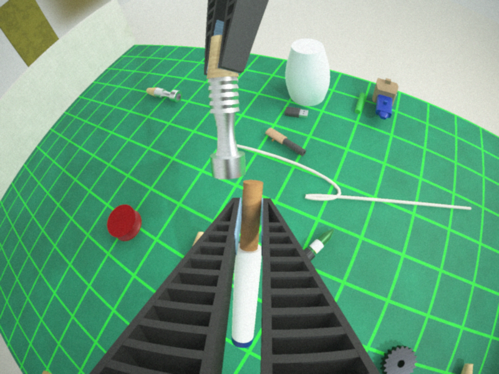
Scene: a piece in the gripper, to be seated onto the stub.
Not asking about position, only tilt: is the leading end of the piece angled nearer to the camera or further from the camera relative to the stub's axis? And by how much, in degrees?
further, 8°
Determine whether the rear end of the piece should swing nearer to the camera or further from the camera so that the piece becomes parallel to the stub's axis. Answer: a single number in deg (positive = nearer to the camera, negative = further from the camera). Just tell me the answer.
-8
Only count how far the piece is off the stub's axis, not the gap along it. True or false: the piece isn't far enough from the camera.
False
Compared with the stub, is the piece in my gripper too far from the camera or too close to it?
It's too far from the camera.
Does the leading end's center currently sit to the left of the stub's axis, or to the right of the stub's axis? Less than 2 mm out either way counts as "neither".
left
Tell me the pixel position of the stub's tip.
(253, 182)
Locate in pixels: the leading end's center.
(228, 173)
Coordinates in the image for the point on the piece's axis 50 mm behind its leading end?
(223, 92)
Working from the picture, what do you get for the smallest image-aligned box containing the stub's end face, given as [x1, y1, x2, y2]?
[243, 179, 263, 184]
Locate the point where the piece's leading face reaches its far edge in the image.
(229, 168)
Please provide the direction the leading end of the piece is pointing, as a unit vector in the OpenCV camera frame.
[0.04, 0.93, 0.37]
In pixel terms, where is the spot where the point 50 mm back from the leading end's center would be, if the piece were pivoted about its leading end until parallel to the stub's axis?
(233, 92)
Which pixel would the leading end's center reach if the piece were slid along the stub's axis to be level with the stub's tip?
(228, 177)
